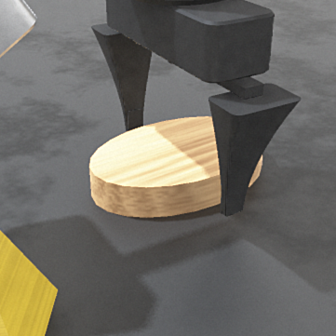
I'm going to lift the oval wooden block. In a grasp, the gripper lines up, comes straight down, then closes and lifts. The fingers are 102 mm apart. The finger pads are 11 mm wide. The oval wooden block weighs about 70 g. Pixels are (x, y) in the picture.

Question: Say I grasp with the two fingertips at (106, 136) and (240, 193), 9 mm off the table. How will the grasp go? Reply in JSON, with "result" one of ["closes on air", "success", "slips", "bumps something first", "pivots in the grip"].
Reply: {"result": "success"}
